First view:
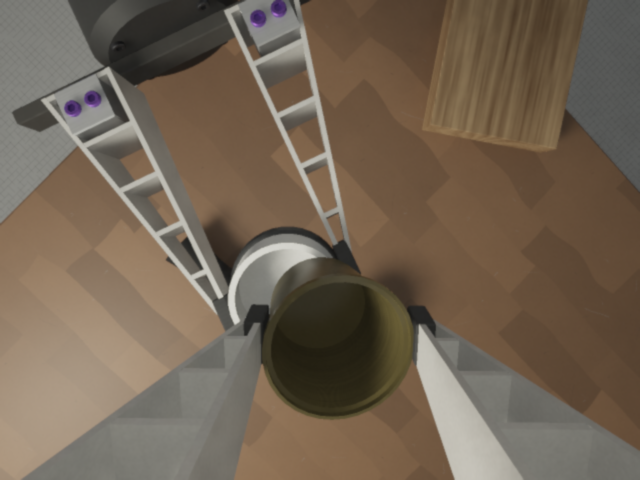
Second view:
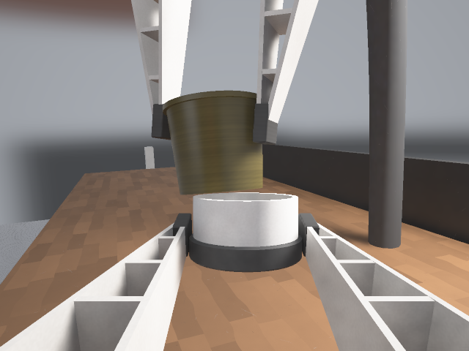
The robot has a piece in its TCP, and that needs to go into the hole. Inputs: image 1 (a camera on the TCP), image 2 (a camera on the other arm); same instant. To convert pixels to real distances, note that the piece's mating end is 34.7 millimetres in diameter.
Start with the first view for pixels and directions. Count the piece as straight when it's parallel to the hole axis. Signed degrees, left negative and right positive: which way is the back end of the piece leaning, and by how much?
+5.3°
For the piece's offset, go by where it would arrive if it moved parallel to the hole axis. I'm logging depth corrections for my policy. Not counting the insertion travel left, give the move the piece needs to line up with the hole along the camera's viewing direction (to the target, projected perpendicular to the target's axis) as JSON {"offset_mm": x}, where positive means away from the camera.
{"offset_mm": -2.0}
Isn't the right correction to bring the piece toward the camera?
Yes
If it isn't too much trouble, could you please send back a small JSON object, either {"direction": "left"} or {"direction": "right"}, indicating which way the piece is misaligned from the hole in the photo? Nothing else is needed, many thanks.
{"direction": "right"}
